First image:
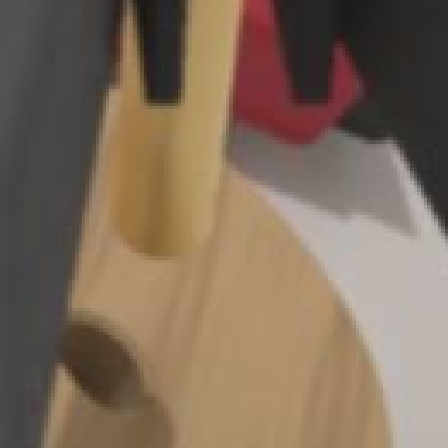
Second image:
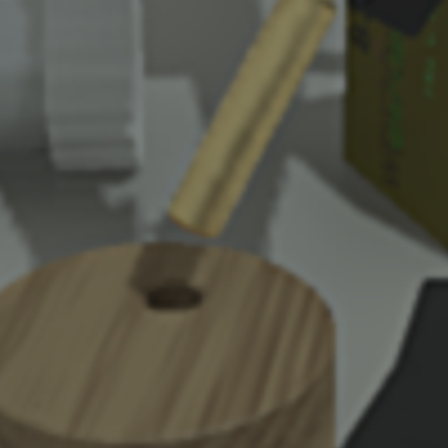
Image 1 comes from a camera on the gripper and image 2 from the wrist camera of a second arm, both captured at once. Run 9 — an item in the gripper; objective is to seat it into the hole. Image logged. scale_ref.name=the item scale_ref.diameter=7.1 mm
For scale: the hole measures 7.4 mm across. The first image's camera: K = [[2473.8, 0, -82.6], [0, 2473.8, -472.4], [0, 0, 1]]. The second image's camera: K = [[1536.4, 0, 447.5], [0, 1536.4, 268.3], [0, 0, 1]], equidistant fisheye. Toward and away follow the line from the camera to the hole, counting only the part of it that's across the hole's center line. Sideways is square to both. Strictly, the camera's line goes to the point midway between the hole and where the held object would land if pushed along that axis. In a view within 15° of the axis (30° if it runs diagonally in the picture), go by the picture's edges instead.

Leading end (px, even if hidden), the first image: (160, 221)
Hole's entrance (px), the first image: (105, 361)
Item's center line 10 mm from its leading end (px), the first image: (170, 131)
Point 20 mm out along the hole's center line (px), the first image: (271, 176)
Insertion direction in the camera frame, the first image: [-0.52, 0.75, 0.41]
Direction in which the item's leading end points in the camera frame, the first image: [0.00, 0.77, 0.64]
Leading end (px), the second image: (190, 226)
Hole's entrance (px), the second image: (173, 294)
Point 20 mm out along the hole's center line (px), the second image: (165, 149)
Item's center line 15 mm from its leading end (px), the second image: (248, 116)
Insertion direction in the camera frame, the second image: [-0.04, 0.87, 0.49]
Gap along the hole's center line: 11 mm
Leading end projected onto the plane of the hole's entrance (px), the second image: (194, 304)
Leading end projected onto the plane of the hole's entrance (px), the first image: (75, 318)
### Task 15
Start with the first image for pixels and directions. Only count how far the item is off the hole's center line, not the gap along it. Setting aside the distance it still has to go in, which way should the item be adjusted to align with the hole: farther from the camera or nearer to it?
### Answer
Nearer
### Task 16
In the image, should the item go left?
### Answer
No
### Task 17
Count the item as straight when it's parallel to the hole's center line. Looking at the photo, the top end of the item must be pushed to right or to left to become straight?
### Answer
right
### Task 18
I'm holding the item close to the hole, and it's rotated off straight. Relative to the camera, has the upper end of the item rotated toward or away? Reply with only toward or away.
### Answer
toward
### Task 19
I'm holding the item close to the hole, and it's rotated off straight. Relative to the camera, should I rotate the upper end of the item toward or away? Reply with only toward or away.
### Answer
away
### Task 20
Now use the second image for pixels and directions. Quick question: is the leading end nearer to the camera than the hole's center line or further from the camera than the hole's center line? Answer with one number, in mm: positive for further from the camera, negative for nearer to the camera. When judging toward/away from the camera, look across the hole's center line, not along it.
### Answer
-3
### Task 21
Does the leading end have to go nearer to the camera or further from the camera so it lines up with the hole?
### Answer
Further
